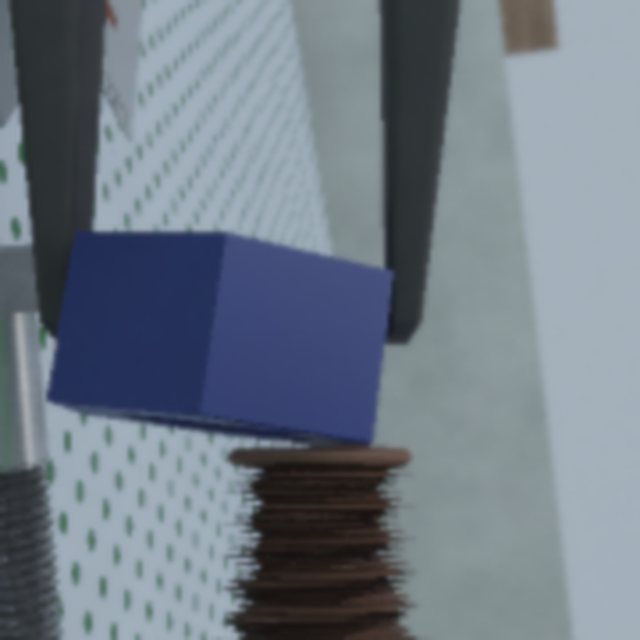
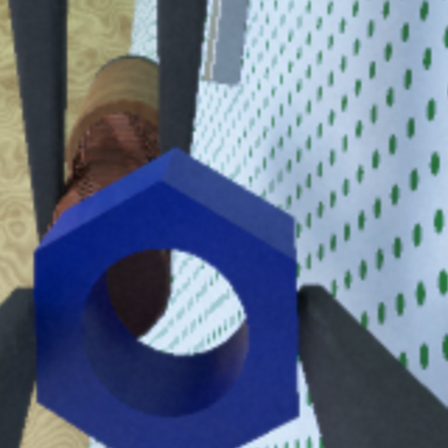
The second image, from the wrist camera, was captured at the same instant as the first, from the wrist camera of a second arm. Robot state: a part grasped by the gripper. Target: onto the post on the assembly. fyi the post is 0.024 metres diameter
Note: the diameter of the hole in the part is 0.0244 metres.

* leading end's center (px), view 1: (216, 428)
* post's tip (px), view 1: (319, 449)
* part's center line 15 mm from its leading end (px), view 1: (233, 309)
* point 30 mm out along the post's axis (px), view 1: (319, 214)
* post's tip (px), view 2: (102, 282)
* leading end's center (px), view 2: (178, 280)
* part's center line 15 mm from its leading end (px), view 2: (168, 317)
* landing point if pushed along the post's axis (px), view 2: (178, 275)
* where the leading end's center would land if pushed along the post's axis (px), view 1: (215, 449)
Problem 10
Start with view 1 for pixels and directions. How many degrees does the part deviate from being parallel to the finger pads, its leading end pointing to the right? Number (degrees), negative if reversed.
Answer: -7
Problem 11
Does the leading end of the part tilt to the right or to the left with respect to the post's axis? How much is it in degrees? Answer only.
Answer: 7° left
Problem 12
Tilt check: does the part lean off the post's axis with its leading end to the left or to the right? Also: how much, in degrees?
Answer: 7° left
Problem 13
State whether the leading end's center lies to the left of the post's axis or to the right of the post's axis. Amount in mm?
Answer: 12.9 mm left
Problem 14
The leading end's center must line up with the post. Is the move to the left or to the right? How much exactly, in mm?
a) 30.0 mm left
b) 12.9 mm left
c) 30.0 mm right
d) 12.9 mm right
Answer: d
